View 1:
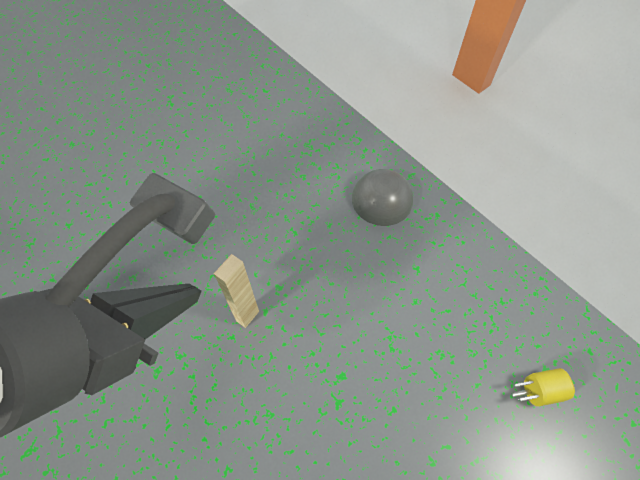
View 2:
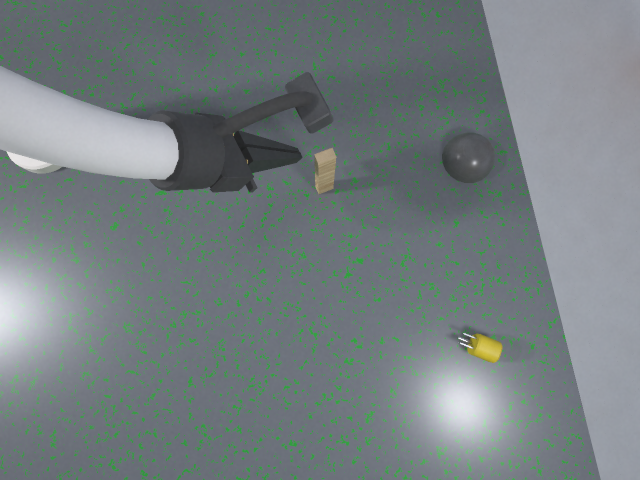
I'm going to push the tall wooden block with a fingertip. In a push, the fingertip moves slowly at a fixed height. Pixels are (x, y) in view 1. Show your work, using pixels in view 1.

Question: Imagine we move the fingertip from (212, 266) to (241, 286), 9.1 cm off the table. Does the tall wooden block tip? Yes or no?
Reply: Center of mass: (239, 294)
The push is 9.1 cm up, and the edge of the base is 0.6 cm past the center of mass.
Tipping takes table friction over about 0.1, and most tables have more.
Answer: Yes
